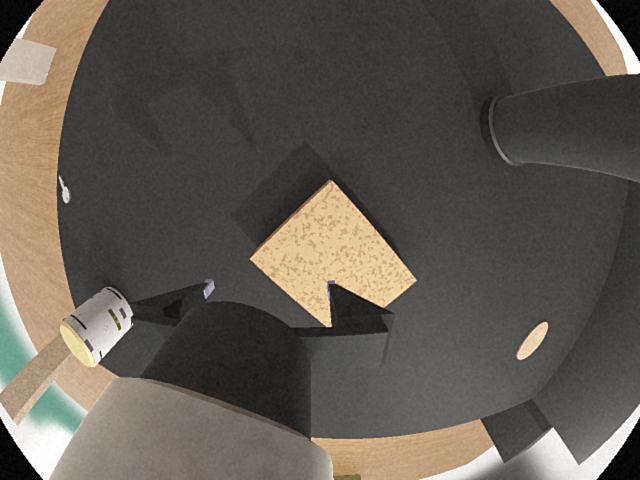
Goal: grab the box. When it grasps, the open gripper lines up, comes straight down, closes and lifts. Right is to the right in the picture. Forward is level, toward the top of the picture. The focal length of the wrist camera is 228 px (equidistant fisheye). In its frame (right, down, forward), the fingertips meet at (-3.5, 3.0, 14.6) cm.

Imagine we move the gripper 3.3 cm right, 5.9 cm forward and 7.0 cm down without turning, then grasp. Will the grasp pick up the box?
No

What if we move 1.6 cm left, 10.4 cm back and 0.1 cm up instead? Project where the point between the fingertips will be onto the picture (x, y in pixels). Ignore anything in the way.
(264, 383)

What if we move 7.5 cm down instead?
(281, 248)

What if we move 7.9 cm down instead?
(282, 247)

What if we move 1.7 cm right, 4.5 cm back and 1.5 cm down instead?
(297, 325)
